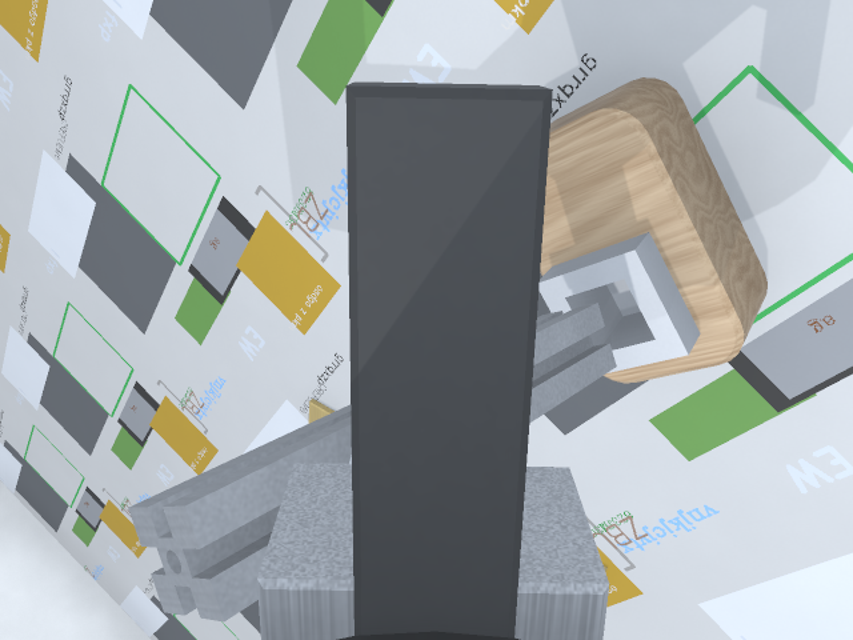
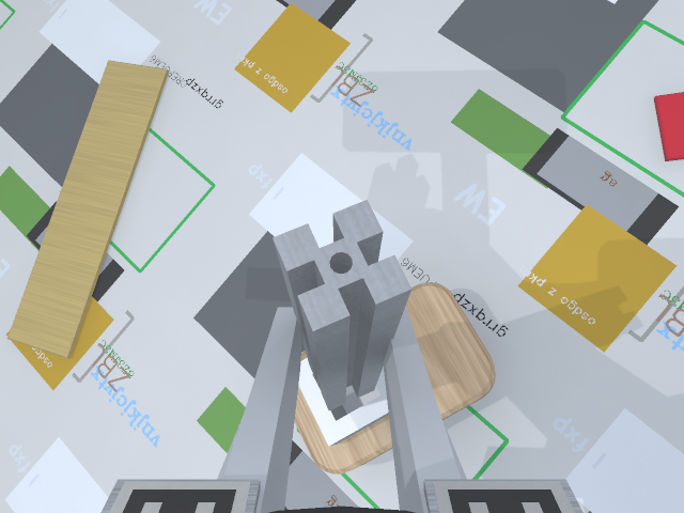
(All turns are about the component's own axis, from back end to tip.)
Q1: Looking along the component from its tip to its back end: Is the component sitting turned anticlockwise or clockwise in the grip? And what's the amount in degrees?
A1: 24° clockwise
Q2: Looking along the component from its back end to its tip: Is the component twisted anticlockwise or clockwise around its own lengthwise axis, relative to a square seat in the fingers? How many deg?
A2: 24° anticlockwise
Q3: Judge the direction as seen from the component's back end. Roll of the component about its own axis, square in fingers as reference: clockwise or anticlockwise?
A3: anticlockwise
